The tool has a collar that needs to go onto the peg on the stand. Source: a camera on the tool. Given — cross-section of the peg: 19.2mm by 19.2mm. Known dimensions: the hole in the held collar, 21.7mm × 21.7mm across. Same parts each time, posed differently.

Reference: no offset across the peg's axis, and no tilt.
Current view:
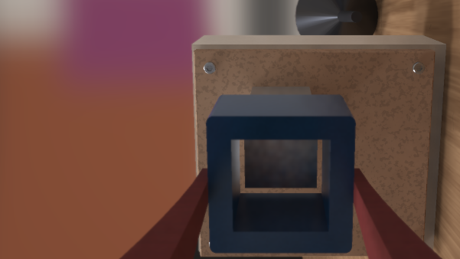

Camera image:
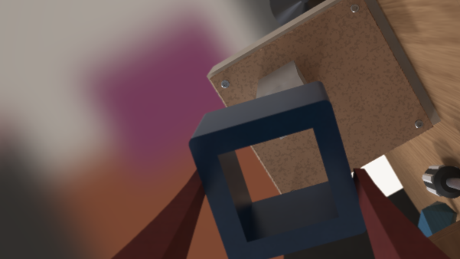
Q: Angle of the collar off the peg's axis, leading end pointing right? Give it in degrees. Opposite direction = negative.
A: 1.2
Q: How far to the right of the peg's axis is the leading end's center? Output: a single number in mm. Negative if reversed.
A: -5.0
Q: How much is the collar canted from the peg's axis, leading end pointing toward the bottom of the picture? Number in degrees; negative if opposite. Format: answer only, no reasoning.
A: -0.6
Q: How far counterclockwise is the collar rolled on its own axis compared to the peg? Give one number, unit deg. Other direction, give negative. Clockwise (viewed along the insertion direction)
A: -13.7
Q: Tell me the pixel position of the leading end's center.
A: (279, 154)
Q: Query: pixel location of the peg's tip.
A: (289, 107)

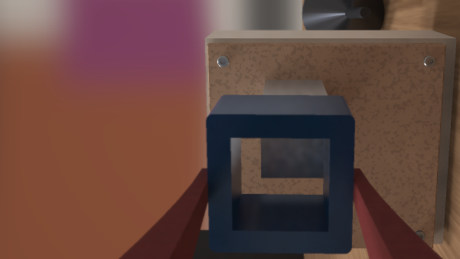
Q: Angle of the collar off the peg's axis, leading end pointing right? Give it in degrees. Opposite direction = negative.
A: 1.4
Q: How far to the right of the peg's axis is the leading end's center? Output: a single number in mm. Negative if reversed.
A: -4.0
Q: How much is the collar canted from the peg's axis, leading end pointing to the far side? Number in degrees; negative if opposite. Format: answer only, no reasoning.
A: 1.2
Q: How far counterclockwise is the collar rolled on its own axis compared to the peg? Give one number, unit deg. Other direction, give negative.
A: 0.0
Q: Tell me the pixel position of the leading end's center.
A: (282, 155)
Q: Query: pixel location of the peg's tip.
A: (296, 144)

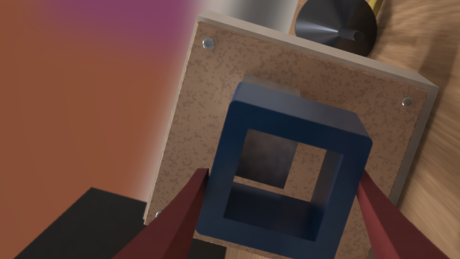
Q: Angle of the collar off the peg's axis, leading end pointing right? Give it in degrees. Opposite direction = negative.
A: 0.0
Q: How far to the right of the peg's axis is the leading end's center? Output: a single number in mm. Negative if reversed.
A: 6.2
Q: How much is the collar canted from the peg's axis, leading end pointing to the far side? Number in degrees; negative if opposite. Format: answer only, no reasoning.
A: 0.0
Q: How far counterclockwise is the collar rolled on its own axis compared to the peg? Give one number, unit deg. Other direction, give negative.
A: 0.7
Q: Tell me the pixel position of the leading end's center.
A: (282, 154)
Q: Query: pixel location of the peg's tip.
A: (259, 146)

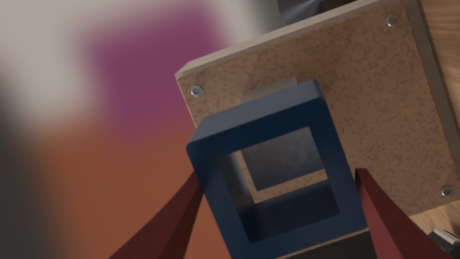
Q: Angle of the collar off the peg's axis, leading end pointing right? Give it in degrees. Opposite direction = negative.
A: 0.0
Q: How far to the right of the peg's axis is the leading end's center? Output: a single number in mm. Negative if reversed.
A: 0.3
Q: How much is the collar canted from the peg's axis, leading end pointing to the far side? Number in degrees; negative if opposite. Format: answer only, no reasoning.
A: 0.0
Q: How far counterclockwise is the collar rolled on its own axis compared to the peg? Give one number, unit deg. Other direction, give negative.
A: 0.0
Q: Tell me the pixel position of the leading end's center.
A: (279, 154)
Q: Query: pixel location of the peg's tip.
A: (278, 148)

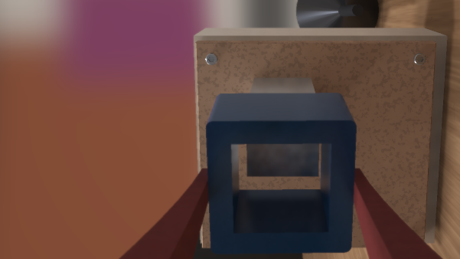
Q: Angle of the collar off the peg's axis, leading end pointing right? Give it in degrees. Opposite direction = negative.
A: -1.0
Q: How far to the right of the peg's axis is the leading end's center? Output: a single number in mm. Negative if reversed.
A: -0.8
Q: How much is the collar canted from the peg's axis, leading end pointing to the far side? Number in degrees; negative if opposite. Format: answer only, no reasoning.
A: -3.9
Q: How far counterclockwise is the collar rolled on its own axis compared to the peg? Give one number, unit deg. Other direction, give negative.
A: 0.0
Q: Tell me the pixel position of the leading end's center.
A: (279, 151)
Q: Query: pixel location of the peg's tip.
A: (282, 142)

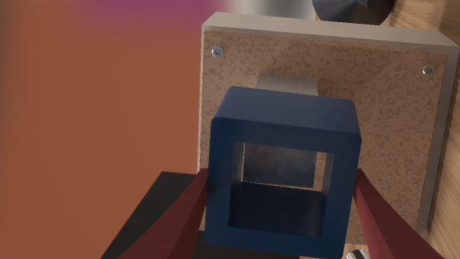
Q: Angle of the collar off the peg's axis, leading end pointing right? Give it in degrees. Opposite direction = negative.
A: 1.5
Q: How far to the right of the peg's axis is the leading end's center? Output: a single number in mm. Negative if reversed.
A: 1.1
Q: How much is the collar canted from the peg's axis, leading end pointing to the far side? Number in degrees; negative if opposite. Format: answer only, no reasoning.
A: -1.3
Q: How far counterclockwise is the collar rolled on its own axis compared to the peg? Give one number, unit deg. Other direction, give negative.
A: -1.3
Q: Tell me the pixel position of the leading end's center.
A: (285, 150)
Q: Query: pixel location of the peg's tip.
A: (280, 152)

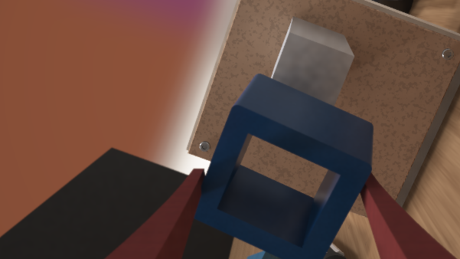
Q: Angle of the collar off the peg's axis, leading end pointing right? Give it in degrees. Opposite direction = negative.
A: 7.9
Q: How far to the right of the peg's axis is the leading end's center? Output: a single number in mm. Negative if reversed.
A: -4.1
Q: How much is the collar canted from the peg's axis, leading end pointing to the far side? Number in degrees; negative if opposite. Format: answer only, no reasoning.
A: -6.7
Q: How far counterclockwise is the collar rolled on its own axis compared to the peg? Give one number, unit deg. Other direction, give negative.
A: -2.3
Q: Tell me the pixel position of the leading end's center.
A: (291, 149)
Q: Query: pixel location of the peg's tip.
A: (309, 76)
